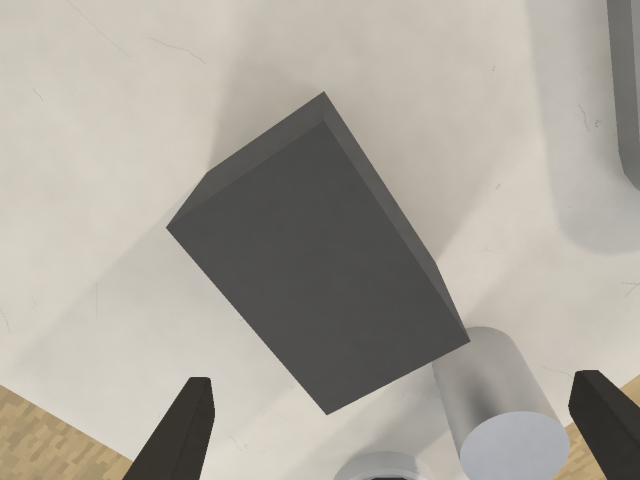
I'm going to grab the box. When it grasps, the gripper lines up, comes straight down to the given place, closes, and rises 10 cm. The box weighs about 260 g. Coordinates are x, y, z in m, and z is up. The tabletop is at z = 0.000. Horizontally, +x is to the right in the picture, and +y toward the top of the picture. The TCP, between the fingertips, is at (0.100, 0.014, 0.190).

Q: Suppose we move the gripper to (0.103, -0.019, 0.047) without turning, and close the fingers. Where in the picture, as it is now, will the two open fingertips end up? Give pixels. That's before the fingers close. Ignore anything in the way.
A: (274, 269) and (455, 266)

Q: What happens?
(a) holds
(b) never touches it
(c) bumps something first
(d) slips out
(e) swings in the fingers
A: c

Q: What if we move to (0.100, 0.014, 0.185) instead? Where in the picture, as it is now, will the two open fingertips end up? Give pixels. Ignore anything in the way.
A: (216, 383) and (563, 377)

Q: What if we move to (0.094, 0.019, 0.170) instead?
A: (206, 343) and (528, 336)
